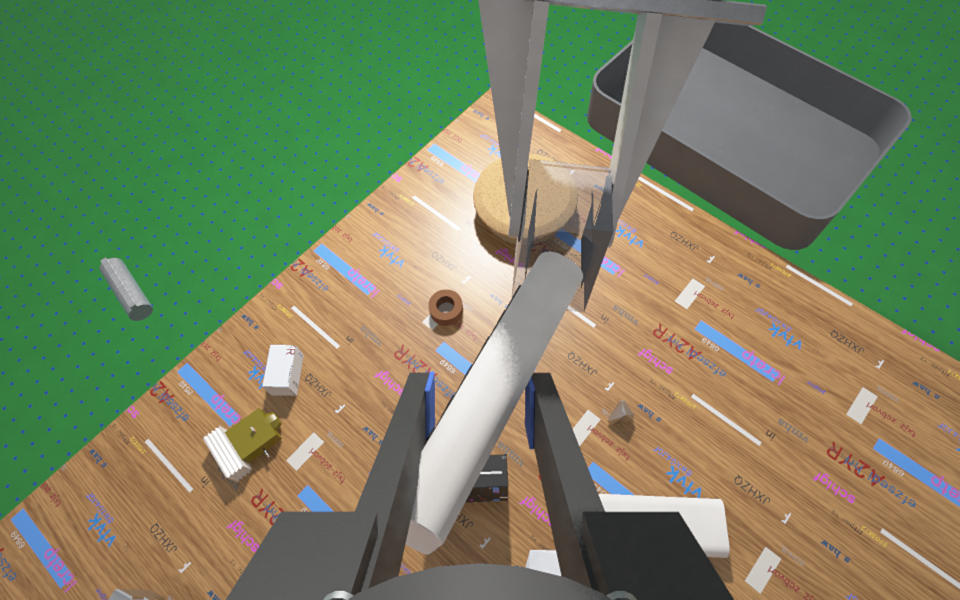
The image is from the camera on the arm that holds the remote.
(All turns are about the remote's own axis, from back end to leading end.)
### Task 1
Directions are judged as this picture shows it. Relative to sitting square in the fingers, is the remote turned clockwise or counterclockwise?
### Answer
clockwise
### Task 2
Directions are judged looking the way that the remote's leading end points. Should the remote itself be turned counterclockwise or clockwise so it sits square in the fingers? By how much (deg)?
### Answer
counterclockwise, 14°
